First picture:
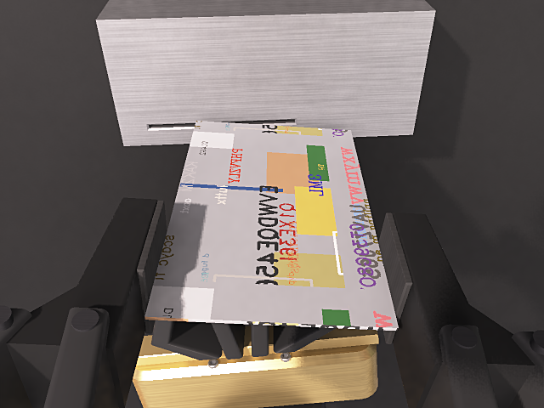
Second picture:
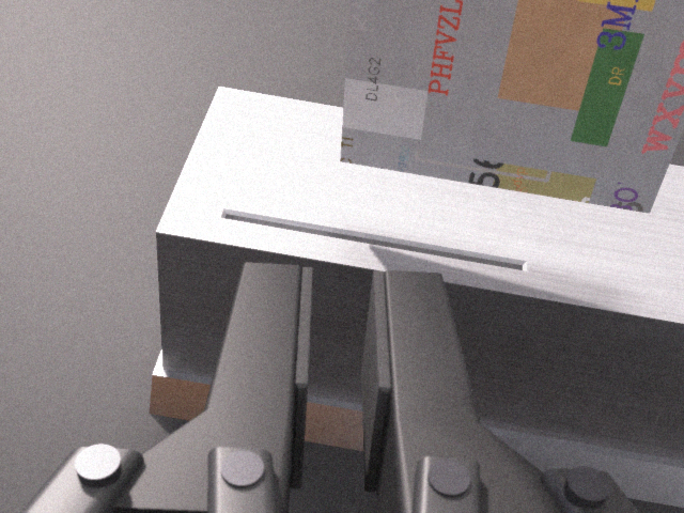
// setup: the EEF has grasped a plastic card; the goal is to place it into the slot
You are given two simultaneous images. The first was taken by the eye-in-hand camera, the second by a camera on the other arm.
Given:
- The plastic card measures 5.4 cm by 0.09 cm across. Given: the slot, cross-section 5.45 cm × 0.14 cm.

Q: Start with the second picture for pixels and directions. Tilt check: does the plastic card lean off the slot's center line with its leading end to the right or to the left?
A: right
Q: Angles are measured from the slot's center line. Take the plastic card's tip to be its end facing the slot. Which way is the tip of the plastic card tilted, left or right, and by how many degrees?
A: Right, 4 degrees
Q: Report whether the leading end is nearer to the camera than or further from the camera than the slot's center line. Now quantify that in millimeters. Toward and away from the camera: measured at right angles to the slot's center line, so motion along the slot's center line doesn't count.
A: further, 7.4 mm
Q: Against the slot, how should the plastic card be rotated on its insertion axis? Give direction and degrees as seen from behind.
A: Anticlockwise 4°
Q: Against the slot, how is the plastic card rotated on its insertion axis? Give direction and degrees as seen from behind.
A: Clockwise 4°
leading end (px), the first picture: (273, 126)
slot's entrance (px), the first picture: (222, 124)
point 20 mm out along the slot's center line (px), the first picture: (221, 153)
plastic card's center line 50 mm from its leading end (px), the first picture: (273, 217)
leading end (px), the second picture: (491, 186)
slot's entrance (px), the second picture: (374, 239)
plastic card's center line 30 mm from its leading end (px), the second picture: (526, 30)
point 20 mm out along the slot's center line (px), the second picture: (391, 151)
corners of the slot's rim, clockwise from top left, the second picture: (231, 212), (518, 261), (518, 267), (229, 217)
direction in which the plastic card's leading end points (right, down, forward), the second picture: [-0.05, 0.72, 0.69]
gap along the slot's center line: 12.3 mm
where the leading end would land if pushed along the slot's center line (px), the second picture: (475, 237)
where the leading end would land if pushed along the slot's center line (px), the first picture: (271, 109)
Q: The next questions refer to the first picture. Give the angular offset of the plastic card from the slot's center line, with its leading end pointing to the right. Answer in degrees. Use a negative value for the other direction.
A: 4
